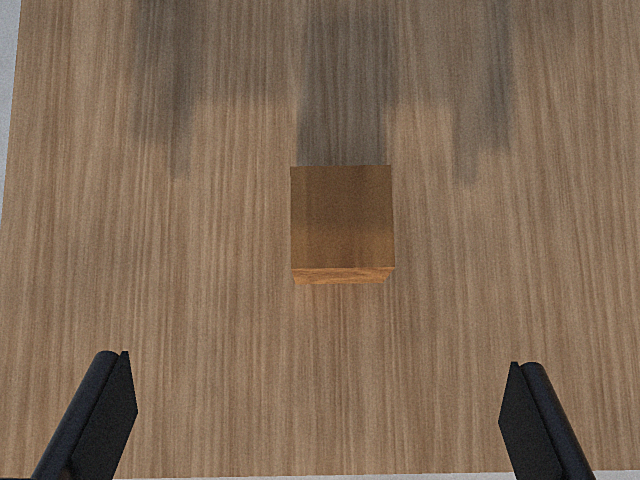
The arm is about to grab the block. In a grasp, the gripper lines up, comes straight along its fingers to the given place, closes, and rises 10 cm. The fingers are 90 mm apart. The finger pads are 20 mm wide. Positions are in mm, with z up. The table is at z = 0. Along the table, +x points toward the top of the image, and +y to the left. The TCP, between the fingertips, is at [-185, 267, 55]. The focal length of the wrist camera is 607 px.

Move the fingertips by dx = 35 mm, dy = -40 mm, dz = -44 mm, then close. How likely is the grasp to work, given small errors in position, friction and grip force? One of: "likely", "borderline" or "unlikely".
unlikely

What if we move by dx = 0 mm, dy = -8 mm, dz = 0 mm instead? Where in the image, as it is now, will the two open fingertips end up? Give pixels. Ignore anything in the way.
[166, 382] and [536, 392]

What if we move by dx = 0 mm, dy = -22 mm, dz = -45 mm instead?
[244, 378] and [529, 385]

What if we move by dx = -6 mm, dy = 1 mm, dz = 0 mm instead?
[129, 406] and [502, 417]

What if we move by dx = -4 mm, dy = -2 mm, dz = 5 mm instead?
[133, 399] and [519, 409]

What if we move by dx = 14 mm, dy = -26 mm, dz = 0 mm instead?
[241, 322] and [604, 332]

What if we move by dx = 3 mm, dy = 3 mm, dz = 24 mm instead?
[82, 372] and [521, 384]
